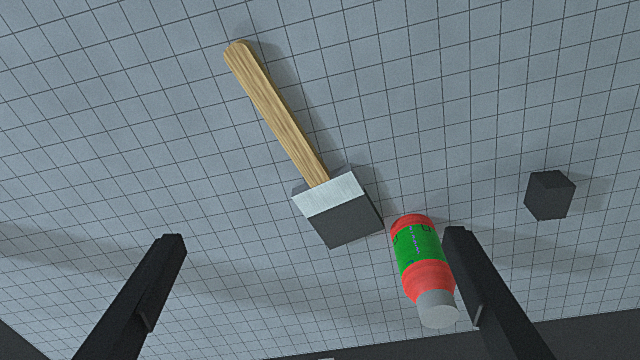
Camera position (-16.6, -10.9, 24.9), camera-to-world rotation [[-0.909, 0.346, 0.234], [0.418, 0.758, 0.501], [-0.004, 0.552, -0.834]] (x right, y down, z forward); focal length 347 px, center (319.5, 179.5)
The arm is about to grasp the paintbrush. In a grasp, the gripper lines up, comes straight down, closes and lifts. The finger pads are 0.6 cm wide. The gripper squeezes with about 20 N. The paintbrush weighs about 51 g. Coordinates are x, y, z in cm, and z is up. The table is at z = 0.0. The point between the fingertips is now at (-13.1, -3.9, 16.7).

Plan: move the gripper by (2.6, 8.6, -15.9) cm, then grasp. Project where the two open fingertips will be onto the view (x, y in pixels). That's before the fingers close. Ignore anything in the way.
(283, 187) and (381, 185)

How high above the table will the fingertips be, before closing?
0.7 cm

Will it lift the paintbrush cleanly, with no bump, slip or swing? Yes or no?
Yes
